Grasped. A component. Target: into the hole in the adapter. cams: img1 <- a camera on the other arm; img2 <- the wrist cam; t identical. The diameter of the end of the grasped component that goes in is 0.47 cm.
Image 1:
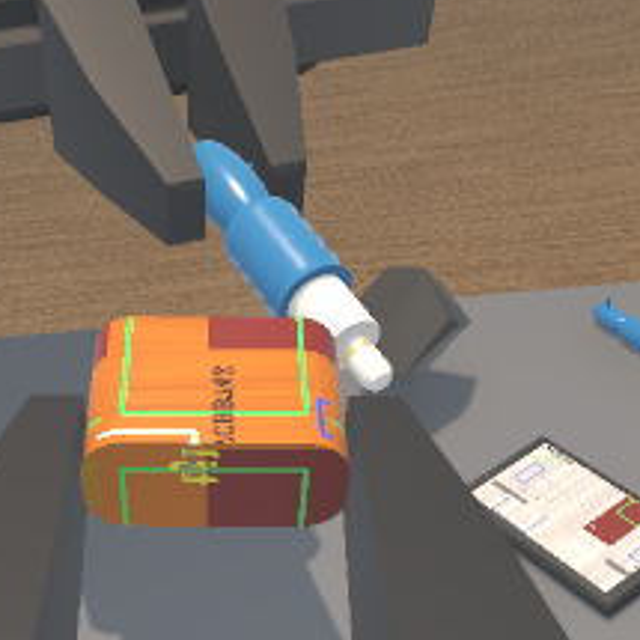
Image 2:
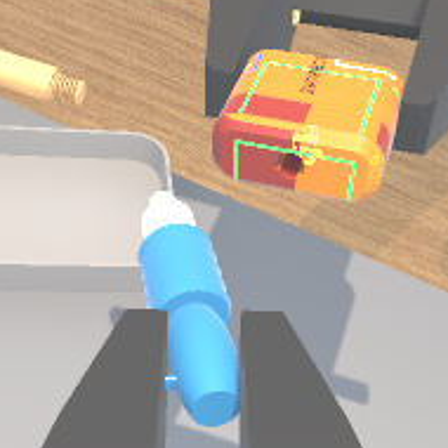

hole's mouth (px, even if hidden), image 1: [218, 350]
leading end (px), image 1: [381, 382]
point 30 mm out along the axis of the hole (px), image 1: [218, 218]
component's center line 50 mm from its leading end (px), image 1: [214, 174]
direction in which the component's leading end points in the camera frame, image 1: [0.45, 0.72, -0.53]
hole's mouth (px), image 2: [290, 165]
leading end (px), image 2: [161, 198]
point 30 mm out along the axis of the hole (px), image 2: [241, 280]
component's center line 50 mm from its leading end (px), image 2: [209, 386]
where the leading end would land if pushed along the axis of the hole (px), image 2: [169, 184]
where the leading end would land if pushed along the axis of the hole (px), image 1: [384, 403]
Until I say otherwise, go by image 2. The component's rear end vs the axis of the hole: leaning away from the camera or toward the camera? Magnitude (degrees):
toward, 16.7 degrees
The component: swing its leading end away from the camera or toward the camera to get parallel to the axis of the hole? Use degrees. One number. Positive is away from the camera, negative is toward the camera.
-16.7
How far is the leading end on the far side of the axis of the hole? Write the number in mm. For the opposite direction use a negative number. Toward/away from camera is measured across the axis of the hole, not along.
+16.5
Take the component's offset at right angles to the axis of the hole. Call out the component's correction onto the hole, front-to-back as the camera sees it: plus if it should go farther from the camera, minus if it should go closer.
-16.5 mm
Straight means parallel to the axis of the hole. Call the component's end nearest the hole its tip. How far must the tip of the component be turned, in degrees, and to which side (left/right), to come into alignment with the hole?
23.6 degrees, right
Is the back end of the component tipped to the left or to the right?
right
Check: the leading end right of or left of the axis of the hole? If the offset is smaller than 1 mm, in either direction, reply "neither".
left
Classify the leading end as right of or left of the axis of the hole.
left
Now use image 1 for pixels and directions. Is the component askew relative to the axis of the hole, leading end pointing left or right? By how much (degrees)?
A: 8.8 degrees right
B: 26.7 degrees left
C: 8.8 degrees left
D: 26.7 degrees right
D
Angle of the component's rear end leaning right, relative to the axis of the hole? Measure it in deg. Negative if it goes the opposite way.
-26.7
